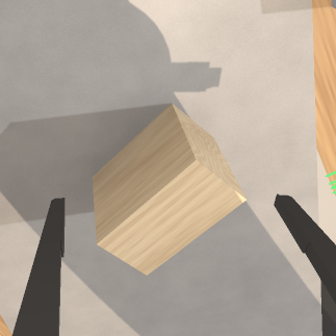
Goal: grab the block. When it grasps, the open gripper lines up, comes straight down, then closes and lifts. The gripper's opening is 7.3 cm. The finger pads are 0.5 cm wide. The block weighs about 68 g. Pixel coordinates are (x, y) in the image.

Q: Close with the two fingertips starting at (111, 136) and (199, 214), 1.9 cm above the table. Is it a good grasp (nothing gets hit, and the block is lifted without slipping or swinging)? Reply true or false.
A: true
